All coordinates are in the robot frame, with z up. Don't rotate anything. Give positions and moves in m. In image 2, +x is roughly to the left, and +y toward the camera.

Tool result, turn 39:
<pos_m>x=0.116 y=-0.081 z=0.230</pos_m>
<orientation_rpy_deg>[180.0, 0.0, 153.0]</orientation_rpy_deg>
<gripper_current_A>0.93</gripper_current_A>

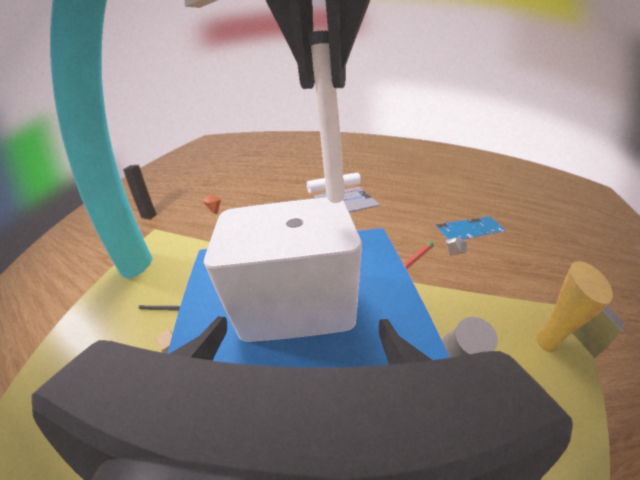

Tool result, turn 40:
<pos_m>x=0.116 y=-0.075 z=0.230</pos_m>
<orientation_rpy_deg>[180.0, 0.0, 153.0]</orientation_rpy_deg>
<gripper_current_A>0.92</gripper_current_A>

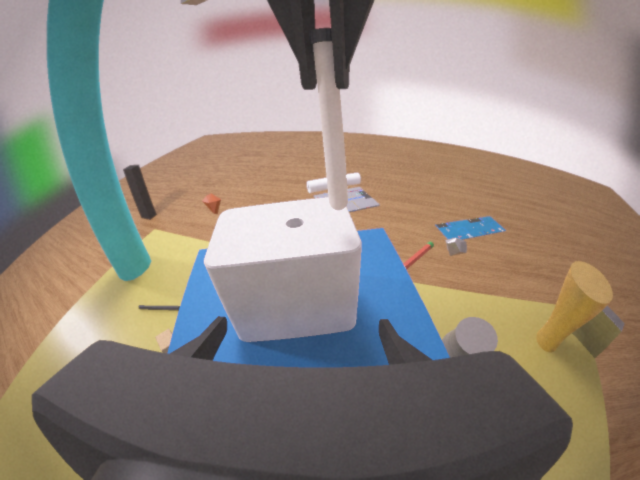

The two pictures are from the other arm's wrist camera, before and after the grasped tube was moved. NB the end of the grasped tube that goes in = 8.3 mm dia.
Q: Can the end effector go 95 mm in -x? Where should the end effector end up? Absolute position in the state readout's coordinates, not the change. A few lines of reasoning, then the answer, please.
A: Now at x=0.116 y=-0.075 z=0.230
Move by x=-0.095 y=0.000 z=0.000
x: 0.116 - 0.095 = 0.021
y: -0.075 + 0.000 = -0.075
z: 0.230 + 0.000 = 0.230
Answer: x=0.021 y=-0.075 z=0.230
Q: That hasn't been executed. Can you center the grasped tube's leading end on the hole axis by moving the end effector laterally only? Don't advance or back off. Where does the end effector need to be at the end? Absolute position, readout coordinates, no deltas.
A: x=0.136 y=-0.083 z=0.230
